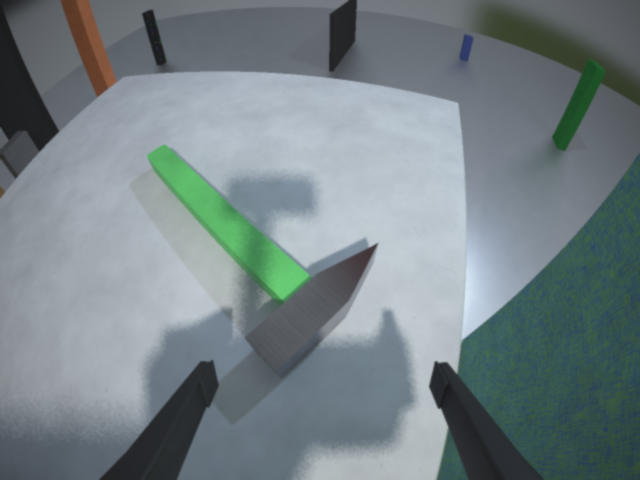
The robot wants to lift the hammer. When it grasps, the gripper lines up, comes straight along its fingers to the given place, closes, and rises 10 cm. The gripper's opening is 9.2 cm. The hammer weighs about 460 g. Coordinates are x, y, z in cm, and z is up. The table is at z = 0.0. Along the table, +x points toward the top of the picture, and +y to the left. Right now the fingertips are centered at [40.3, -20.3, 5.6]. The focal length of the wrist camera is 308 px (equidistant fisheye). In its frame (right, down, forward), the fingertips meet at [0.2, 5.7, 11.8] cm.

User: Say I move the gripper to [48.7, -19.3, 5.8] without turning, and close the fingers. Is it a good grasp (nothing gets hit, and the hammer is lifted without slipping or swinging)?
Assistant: No.

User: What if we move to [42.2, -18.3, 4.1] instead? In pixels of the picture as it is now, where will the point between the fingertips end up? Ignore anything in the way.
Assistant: [282, 343]

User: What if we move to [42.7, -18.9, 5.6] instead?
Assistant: [292, 324]

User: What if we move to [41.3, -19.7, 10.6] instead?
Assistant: [302, 314]

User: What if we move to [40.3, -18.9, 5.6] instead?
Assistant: [288, 378]

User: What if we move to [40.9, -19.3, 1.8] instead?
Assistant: [305, 379]

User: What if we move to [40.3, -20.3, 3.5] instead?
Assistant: [323, 385]

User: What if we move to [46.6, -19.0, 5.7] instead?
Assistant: [297, 250]
